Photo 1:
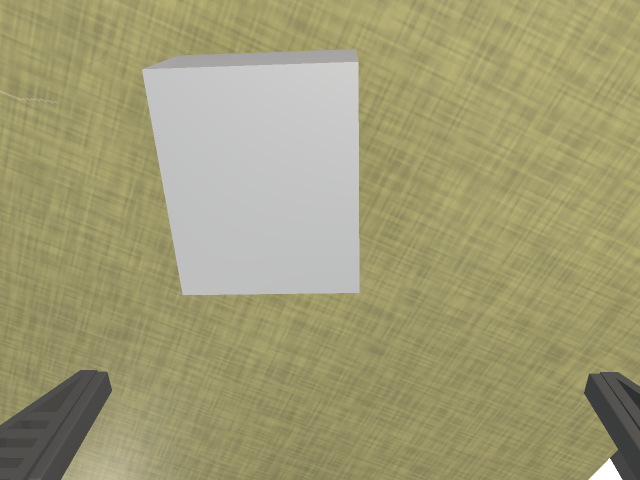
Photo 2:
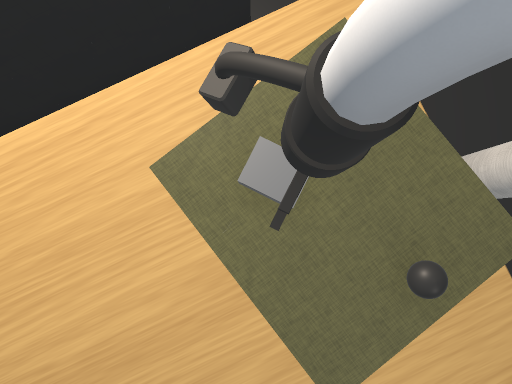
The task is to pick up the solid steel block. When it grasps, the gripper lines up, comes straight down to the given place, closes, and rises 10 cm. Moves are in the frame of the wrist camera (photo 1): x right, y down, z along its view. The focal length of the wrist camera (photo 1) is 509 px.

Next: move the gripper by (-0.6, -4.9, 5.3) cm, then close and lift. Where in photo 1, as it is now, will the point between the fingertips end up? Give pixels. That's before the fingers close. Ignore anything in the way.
(315, 165)

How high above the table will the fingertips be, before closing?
1.5 cm

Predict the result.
It's held firmly, and lifts cleanly.

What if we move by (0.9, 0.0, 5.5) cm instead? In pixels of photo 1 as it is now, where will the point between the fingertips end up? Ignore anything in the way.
(366, 330)

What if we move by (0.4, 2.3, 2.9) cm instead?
(355, 441)

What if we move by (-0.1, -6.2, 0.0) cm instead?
(339, 56)

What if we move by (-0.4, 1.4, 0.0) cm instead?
(324, 455)

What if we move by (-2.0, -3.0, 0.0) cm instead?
(236, 226)

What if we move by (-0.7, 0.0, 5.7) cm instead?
(311, 329)

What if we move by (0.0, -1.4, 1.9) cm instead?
(339, 297)

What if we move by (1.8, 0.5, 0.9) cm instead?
(428, 395)
